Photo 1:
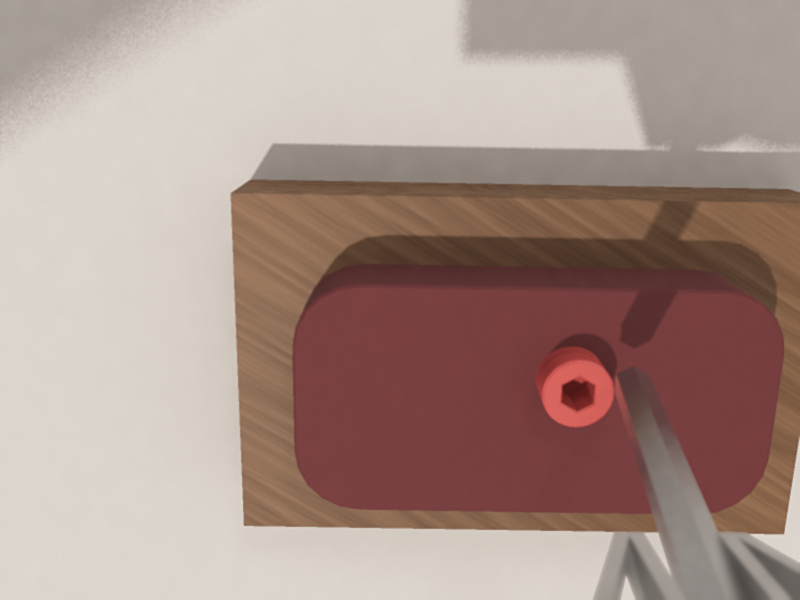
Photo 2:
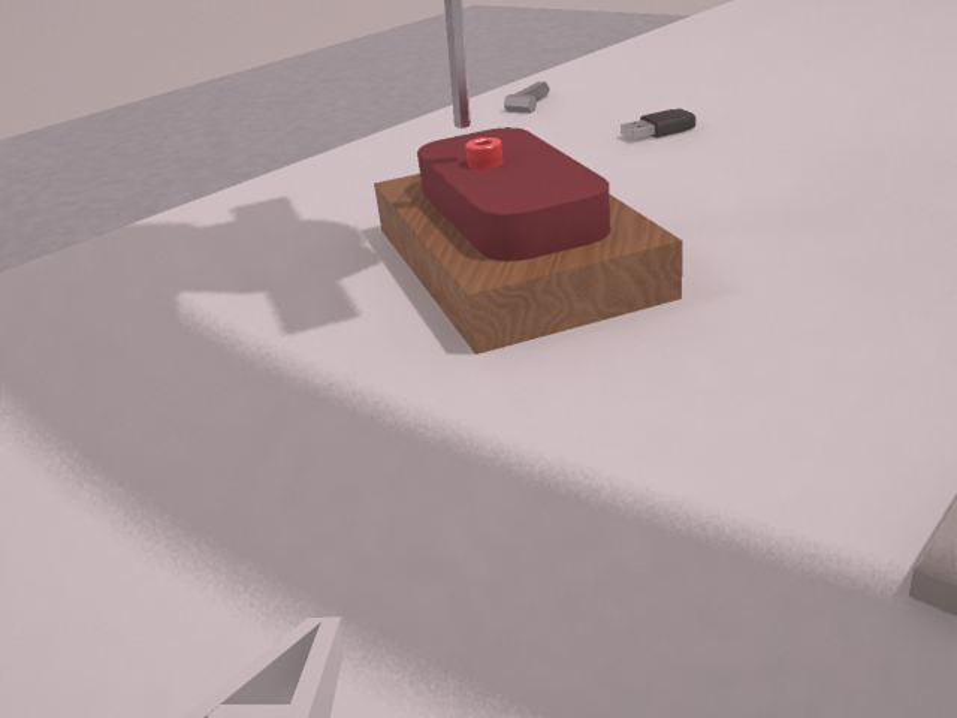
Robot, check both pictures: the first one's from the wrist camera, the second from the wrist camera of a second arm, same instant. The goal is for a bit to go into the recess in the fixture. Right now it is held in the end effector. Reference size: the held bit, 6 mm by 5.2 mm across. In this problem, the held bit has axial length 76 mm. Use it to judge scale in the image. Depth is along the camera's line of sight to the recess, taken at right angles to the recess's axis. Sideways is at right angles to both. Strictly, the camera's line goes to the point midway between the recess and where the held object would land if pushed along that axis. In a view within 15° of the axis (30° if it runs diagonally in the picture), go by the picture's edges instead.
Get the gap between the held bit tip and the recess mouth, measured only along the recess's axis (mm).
5.0 mm

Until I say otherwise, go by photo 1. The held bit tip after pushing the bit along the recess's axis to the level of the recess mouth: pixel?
[623, 371]

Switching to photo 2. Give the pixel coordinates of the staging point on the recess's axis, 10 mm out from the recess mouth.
[480, 113]

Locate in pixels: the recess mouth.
[483, 142]

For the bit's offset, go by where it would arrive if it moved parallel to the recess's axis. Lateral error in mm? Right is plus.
-6.3 mm

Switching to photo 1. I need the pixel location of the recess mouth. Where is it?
[578, 394]

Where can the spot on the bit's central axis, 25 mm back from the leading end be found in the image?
[657, 450]

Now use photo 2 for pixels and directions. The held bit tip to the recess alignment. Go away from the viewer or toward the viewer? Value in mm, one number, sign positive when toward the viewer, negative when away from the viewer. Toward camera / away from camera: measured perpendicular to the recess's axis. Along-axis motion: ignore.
+5.6

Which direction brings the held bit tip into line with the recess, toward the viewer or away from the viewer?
toward

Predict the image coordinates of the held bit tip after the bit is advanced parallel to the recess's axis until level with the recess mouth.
[464, 139]

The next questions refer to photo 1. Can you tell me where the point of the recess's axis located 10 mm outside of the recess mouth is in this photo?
[591, 419]

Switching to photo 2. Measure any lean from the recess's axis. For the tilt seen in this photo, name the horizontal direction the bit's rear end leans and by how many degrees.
Right, 2°

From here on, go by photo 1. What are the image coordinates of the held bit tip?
[631, 382]

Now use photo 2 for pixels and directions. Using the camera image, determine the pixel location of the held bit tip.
[462, 125]

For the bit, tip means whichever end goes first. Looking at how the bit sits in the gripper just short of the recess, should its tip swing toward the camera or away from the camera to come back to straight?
Its tip should swing 7° toward the camera.
